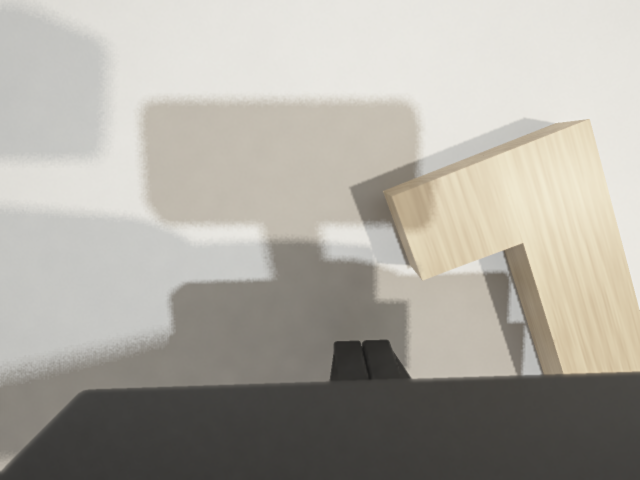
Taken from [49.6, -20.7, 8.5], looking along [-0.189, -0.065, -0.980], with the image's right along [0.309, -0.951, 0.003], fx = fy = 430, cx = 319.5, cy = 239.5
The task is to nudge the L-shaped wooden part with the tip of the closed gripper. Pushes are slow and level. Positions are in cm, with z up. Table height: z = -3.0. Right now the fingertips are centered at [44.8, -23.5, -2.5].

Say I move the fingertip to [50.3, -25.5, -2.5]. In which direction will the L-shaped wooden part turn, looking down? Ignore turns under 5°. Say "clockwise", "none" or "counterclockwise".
clockwise

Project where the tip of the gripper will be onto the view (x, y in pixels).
[505, 184]
